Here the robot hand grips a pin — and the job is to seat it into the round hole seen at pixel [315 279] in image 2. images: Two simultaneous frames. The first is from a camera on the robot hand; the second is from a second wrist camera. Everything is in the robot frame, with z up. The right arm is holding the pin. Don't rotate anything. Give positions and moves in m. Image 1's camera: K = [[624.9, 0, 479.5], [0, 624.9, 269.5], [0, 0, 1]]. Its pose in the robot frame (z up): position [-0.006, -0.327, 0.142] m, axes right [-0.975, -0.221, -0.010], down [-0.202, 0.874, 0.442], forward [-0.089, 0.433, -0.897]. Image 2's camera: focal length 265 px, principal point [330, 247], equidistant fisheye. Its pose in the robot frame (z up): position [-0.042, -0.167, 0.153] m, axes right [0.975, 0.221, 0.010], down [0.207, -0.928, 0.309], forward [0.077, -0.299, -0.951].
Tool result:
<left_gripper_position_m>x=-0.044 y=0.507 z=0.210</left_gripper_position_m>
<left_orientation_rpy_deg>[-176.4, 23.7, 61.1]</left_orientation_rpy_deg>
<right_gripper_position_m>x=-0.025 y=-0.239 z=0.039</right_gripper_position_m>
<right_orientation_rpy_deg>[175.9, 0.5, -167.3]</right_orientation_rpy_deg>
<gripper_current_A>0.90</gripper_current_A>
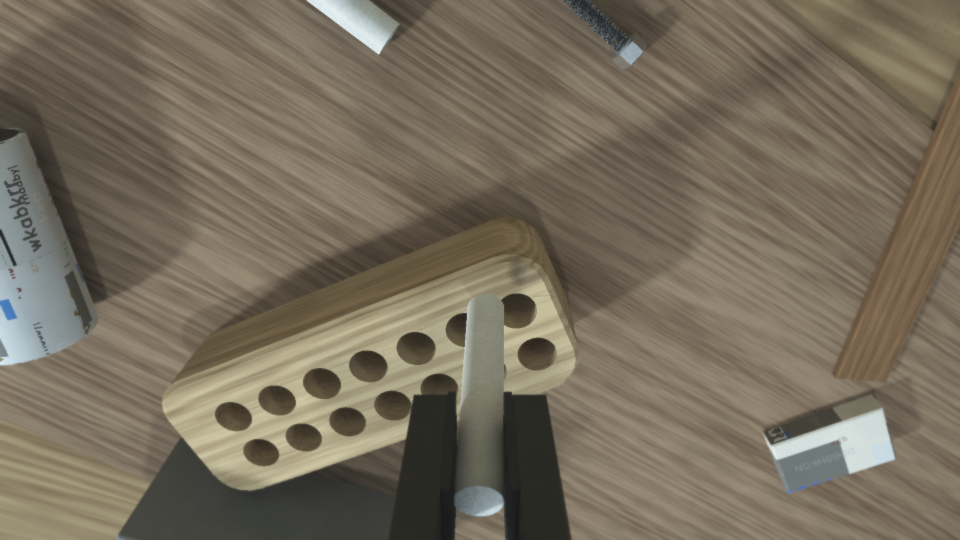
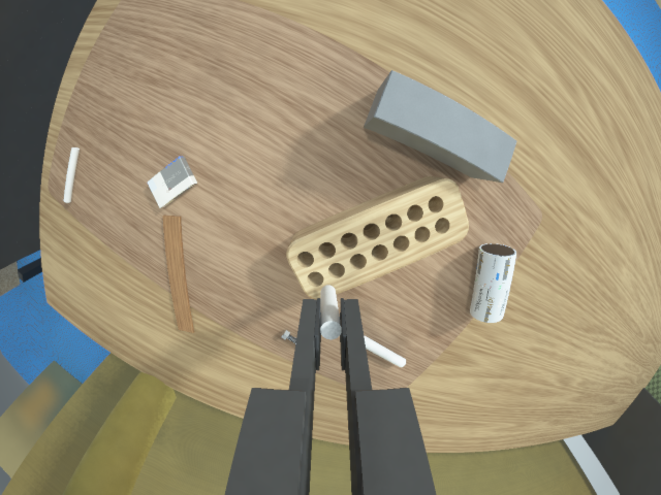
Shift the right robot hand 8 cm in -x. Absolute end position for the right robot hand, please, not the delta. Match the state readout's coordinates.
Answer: x=-0.105 y=-0.239 z=0.039
